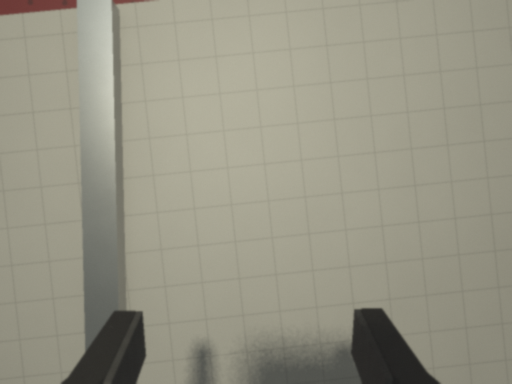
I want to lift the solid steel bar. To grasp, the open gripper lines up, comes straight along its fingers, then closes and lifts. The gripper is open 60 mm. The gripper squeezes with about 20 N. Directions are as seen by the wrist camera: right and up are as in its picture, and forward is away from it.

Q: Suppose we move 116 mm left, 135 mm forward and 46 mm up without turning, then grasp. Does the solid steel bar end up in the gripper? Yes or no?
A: No

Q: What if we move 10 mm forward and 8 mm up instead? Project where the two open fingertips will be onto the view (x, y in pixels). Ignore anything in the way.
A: [153, 296] and [344, 295]

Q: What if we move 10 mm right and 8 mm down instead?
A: [178, 360] and [385, 358]

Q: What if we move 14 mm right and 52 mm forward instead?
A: [213, 291] and [358, 290]

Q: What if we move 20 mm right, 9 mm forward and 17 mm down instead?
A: [217, 378] and [410, 376]

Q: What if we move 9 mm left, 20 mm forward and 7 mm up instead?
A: [134, 292] and [313, 290]
